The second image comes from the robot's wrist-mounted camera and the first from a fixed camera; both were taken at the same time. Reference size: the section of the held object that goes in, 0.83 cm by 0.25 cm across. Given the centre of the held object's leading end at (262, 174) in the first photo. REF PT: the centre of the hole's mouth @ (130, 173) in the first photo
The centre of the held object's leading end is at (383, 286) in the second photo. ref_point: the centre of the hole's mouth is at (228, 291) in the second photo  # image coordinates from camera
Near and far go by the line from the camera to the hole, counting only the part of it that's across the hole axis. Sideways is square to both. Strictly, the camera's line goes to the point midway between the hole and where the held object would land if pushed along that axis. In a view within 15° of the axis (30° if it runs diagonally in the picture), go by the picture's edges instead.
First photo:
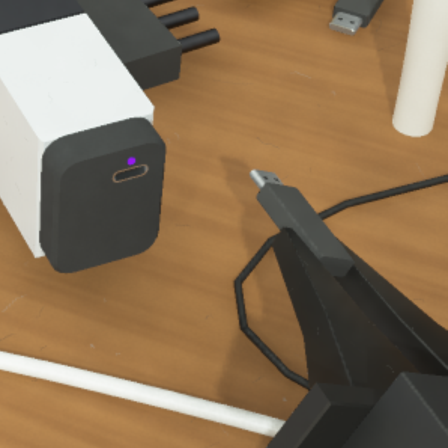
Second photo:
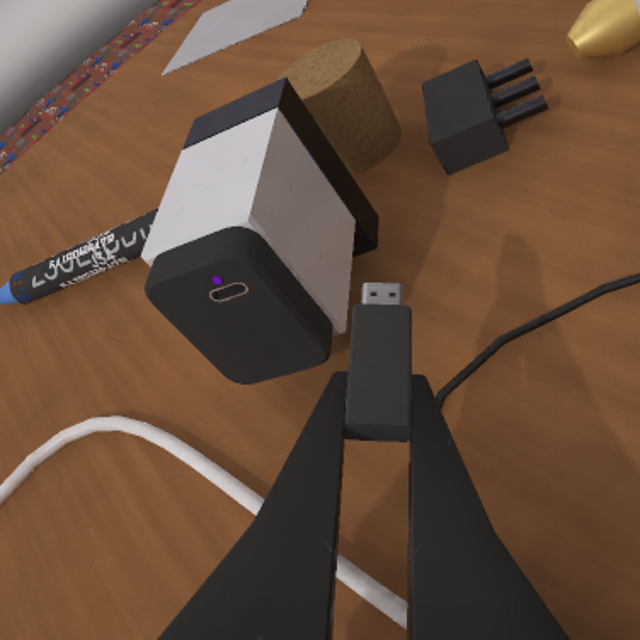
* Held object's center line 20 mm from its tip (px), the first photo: (302, 227)
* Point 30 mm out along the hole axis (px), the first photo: (186, 255)
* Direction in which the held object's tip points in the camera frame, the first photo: [-0.30, -0.60, 0.74]
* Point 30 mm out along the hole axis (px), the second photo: (201, 406)
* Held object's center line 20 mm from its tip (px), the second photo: (380, 367)
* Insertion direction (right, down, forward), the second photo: [0.01, -0.60, 0.80]
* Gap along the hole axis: 5.5 mm
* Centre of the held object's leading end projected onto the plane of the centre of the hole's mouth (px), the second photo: (384, 267)
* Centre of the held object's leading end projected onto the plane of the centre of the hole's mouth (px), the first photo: (251, 160)
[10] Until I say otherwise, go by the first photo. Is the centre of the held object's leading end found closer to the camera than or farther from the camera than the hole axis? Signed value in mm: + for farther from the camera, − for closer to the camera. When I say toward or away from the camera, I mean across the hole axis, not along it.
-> 22.6
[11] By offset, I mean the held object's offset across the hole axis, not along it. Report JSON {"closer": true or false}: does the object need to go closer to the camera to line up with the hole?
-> {"closer": true}
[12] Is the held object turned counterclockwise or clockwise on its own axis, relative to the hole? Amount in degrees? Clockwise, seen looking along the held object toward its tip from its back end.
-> 29 degrees clockwise
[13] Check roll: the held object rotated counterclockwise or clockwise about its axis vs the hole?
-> Clockwise
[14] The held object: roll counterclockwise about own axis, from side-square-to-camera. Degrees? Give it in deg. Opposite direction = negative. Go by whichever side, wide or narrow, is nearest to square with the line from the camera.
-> 30
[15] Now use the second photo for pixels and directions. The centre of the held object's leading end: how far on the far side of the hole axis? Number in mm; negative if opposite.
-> -14.7
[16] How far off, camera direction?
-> 14.7 mm too close to the camera.
